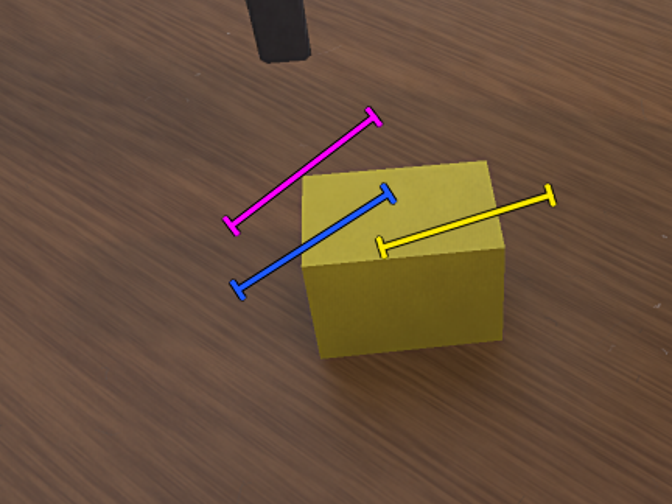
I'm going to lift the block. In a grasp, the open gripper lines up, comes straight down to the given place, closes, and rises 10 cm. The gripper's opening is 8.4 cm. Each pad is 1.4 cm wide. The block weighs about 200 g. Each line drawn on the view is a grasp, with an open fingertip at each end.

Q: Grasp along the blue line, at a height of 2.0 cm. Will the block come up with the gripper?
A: No
